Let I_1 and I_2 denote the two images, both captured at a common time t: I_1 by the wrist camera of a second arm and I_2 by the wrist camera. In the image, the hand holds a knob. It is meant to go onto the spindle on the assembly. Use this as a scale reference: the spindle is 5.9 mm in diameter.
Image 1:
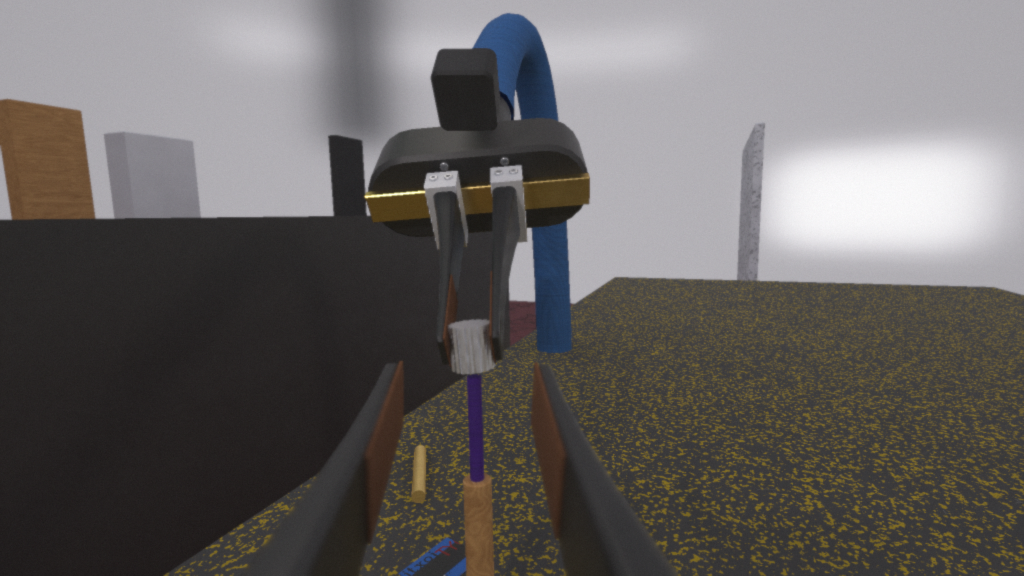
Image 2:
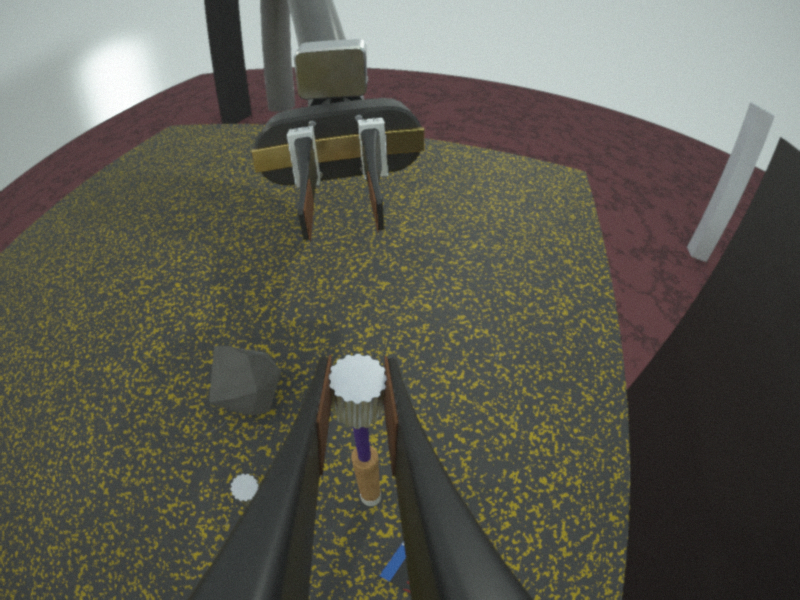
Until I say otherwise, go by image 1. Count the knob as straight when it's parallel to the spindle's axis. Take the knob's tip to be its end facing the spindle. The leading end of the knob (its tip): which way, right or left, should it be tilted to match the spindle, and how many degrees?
Left, 4°
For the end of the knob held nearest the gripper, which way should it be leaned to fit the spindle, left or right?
right
